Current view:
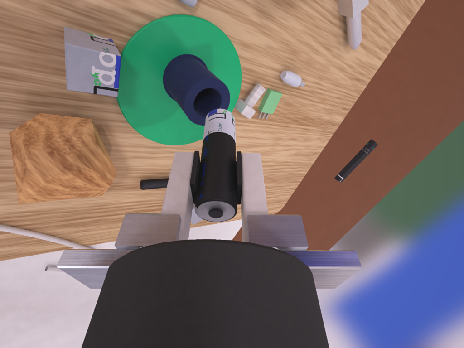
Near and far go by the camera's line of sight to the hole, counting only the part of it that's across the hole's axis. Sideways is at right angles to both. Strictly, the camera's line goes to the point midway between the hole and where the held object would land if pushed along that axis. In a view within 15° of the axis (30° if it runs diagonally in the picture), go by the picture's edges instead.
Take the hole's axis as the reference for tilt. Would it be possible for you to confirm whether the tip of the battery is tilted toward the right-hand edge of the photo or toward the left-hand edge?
It is tilted toward the right-hand edge.
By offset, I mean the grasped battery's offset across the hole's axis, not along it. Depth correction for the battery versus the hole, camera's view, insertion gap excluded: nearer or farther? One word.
nearer
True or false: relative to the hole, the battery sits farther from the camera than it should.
True
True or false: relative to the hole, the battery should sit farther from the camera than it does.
False
